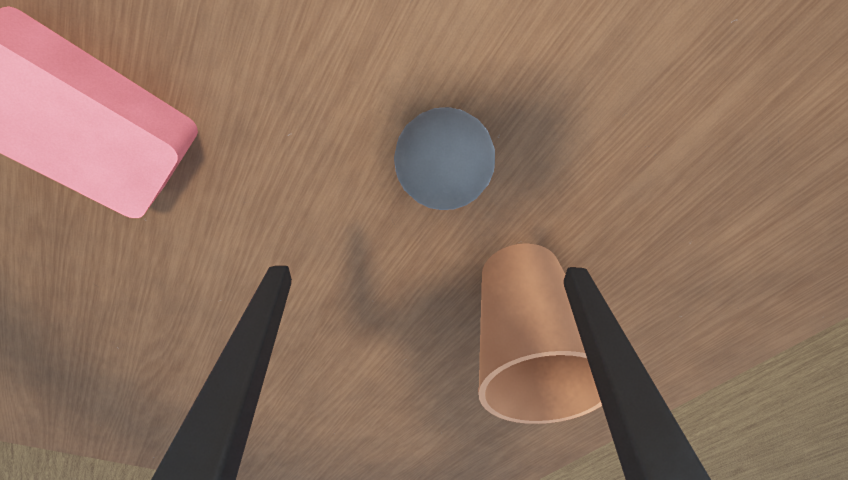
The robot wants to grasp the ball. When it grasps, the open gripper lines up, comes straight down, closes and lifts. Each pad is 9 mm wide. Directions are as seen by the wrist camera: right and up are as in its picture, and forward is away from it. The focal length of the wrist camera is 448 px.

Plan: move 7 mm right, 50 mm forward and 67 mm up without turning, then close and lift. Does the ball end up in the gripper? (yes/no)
no

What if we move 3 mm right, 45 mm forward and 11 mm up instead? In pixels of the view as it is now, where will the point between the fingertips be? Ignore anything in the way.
(434, 241)

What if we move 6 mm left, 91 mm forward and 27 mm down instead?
(416, 311)
